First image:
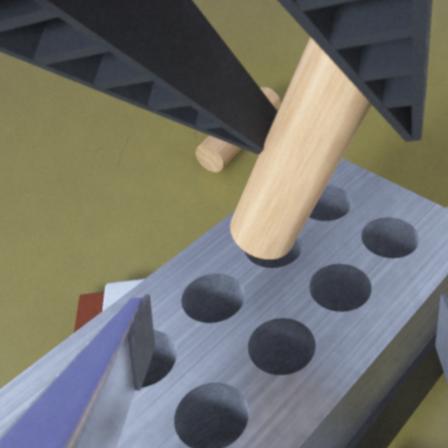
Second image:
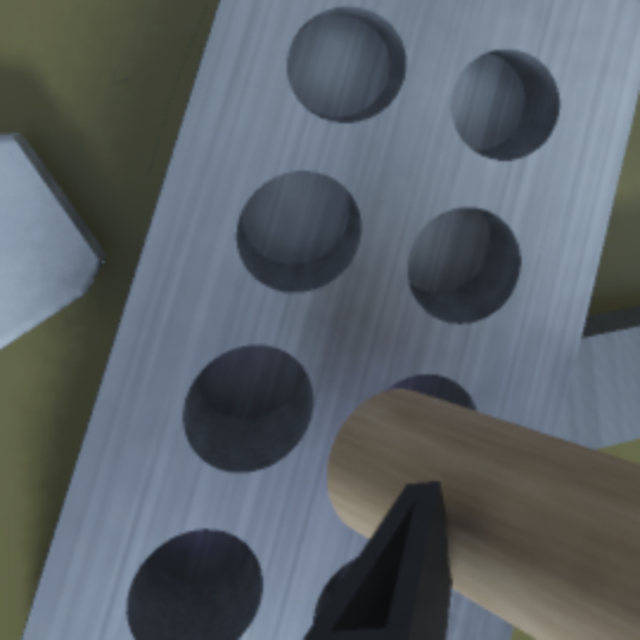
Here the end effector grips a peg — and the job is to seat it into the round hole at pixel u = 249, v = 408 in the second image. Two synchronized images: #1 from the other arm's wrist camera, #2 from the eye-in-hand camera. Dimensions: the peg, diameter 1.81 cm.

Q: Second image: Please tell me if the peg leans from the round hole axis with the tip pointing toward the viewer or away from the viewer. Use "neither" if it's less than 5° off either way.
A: neither
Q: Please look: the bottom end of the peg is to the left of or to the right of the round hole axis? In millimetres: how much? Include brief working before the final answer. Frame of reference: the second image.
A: Tip at [390, 460], round hole at [249, 408]
Gap along the axis ≈ 34.9 mm
Pushed straight in, it lands at [367, 385]
Its miss has a component of 120.7 px to the right
Scale that way ≈ 6.44 px/mm
Offset = 120.7 / 6.44 = 18.7 mm
Final answer: 18.7 mm right
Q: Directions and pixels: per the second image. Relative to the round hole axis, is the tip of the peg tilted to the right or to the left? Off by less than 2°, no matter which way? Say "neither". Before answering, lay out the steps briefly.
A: Tip at [390, 460]
30 mm back along its center line: [514, 516]
If it were straight, that would be at [420, 562]
The difference has a component of 101.8 px to the right
At about 9.37 px/mm, that's 101.8 / 9.37 = 10.9 mm
Its tail end leans asin(10.9 / 30) = 21° that way, so its tip points to the left
Final answer: Left
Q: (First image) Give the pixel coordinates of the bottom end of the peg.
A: [262, 232]
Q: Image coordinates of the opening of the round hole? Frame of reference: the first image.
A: [213, 297]
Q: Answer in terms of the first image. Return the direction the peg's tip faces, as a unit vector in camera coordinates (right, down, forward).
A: [-0.35, 0.65, 0.67]
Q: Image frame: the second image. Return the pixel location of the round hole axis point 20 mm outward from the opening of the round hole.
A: [246, 452]
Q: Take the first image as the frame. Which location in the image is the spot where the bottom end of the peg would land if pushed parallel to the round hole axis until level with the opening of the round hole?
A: [268, 312]
